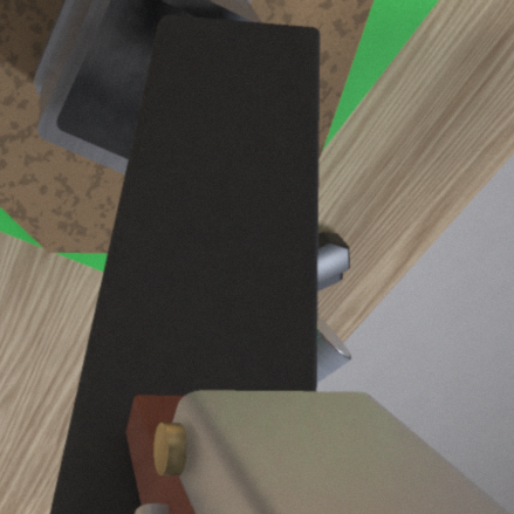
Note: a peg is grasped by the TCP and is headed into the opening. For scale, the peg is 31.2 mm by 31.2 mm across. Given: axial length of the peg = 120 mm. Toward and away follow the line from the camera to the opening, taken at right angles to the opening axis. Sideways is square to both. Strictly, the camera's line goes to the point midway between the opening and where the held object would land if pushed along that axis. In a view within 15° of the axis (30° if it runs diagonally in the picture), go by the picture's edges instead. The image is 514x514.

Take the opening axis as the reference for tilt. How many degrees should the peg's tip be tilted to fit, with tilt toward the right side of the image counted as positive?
-14°
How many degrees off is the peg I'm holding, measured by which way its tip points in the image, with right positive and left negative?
14°
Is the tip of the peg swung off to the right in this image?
Yes.
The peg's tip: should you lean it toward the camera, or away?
away
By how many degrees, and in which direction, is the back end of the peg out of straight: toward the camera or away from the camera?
7°, away from the camera
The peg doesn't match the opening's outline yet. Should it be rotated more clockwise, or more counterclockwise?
It should be rotated more clockwise.
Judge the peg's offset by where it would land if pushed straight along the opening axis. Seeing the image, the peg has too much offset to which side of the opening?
The right
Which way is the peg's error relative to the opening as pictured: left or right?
Right
